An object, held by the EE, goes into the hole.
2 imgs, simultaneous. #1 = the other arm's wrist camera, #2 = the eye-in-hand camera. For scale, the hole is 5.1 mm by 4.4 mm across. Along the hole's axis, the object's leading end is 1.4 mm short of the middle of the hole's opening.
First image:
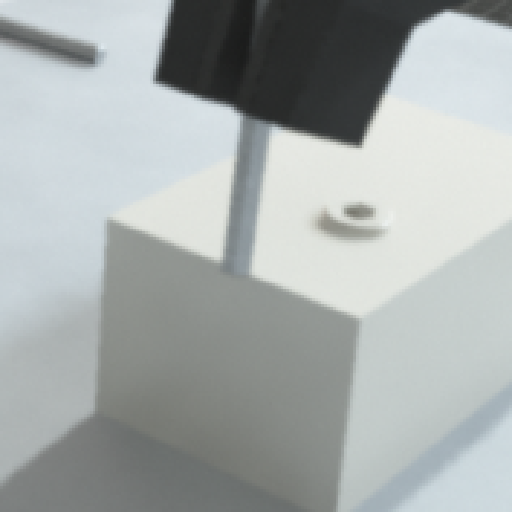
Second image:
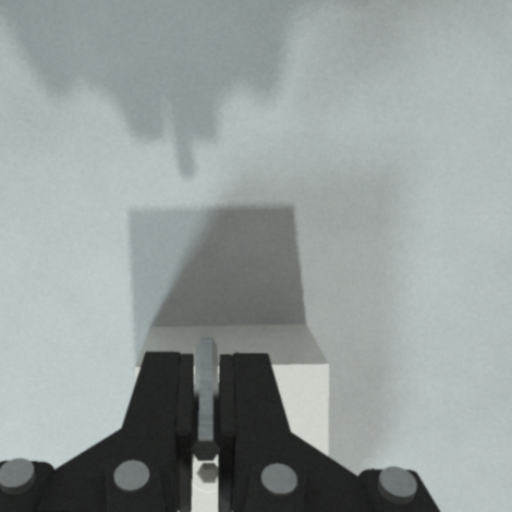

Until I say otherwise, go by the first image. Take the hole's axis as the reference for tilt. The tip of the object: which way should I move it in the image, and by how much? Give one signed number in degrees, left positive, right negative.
-3°

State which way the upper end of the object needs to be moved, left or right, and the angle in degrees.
Left, 3 degrees

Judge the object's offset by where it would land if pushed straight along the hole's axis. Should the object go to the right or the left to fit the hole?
It should go to the right.

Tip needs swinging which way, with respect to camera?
Away from the camera.

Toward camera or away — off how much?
25.3 mm toward the camera.

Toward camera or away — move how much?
25.3 mm away from the camera.

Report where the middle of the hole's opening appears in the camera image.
(358, 211)

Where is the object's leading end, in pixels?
(235, 270)

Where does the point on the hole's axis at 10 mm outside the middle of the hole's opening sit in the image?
(365, 147)

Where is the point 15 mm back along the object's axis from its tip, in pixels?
(250, 163)

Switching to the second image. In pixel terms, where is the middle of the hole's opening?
(209, 472)

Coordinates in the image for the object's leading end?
(206, 345)

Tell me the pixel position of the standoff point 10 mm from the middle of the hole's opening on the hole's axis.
(208, 497)

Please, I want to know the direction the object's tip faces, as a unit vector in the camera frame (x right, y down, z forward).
[0.03, -0.24, 0.97]

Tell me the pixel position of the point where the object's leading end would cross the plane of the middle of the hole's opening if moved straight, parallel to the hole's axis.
(206, 343)

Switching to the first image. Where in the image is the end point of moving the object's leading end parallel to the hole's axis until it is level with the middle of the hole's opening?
(234, 280)

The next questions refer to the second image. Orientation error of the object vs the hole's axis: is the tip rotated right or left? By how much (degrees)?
0°
